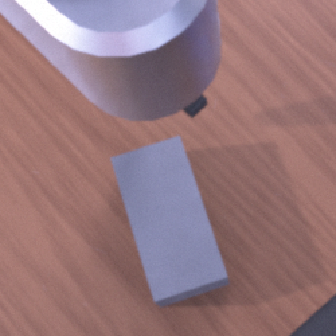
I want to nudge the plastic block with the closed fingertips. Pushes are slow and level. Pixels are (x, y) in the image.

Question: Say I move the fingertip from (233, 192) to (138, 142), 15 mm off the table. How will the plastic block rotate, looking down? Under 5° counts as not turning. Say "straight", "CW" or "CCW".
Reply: CCW

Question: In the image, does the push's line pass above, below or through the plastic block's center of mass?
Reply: Above it

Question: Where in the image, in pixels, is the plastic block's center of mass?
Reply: (170, 221)

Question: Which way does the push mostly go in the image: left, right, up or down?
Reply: left
